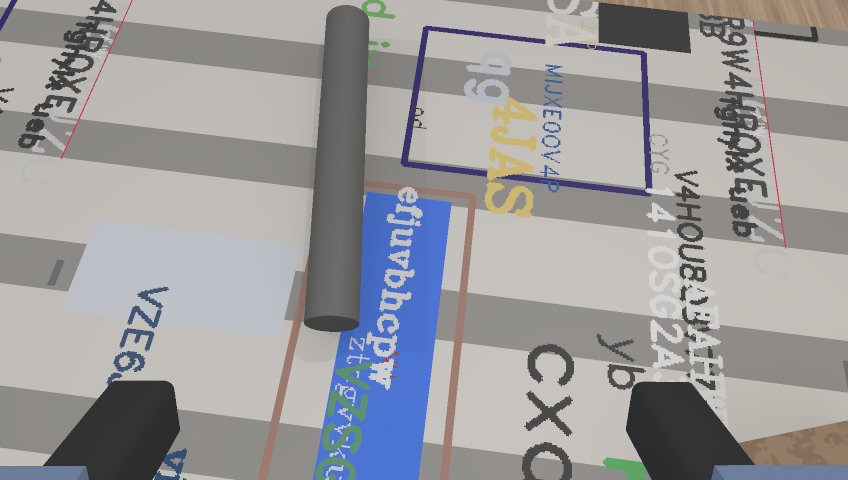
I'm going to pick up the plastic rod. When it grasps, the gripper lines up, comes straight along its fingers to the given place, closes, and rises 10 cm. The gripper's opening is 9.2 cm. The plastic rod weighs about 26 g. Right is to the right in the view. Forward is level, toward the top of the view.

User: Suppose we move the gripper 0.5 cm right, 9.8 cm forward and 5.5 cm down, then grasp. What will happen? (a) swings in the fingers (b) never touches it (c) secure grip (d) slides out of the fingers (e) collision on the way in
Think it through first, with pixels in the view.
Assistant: Open fingertips: [294, 148] and [550, 152]
Their height above the table: 0.7 cm
Way in: clear.
The fingers overlap it by 2.0 cm from their tips.
Width at the pads: 1.6 cm
Once gripped, the pads press on it head-on.
Weight: about 26 g
Center of mass: [340, 154]
The pads can hold that.
Answer: c

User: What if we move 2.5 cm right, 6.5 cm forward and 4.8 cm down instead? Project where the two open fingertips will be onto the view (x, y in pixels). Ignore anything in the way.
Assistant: [343, 224] and [624, 226]

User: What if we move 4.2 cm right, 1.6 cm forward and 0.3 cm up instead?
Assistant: [385, 322] and [809, 325]

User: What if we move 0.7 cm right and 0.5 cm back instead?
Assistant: [210, 428] and [661, 428]

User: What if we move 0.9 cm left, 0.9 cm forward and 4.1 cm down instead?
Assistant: [202, 396] and [538, 397]

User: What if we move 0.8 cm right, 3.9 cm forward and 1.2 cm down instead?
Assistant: [256, 251] and [621, 254]

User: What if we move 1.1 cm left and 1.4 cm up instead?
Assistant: [96, 389] and [594, 390]
